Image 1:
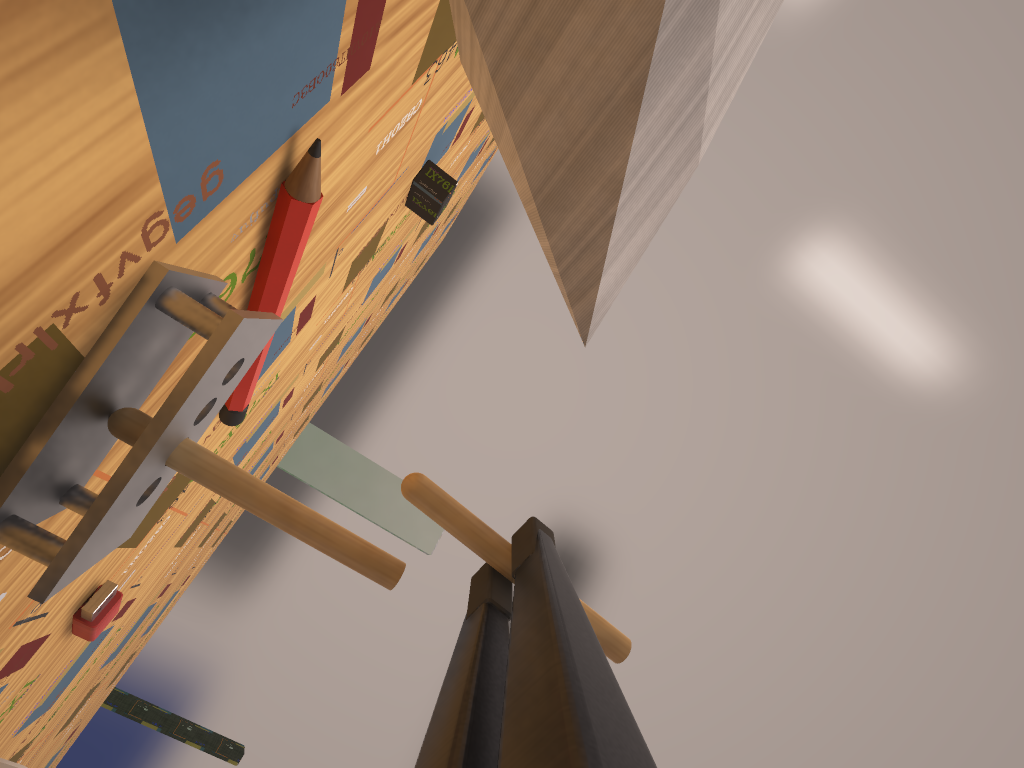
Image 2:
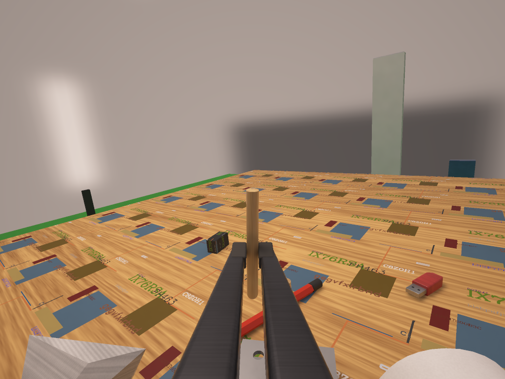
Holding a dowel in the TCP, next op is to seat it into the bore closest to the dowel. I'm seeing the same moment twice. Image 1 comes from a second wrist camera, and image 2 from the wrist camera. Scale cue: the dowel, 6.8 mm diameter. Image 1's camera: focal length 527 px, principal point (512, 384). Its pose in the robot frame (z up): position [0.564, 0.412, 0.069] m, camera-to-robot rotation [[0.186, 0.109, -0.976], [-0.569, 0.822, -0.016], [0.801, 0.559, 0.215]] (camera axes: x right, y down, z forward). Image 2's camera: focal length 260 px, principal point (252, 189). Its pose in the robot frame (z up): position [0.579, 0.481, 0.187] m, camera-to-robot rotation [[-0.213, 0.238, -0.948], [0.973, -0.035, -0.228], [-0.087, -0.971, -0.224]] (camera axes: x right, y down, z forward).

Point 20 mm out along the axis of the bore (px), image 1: (316, 422)

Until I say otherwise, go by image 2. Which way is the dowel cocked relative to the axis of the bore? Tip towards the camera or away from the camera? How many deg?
Away, 5°
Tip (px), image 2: (252, 297)

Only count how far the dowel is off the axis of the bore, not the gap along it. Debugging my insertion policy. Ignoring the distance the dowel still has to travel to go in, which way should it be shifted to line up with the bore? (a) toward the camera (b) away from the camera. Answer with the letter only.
b
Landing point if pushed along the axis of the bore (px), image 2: (258, 355)
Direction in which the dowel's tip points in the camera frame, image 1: [-0.75, -0.65, -0.15]
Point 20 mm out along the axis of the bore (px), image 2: (255, 328)
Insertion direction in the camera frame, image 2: [0.09, 0.97, 0.22]
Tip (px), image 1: (404, 478)
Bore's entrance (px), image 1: (233, 371)
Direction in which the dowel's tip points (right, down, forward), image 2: [0.00, 0.95, 0.30]

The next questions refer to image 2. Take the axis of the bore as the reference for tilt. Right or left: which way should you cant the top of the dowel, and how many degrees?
Left, 5 degrees
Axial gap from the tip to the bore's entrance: 43.0 mm
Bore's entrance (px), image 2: (258, 355)
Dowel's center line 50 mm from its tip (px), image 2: (252, 223)
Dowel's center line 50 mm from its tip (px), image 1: (564, 605)
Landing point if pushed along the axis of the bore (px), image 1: (232, 372)

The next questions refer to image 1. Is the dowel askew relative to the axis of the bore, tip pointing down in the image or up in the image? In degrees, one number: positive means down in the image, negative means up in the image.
-6
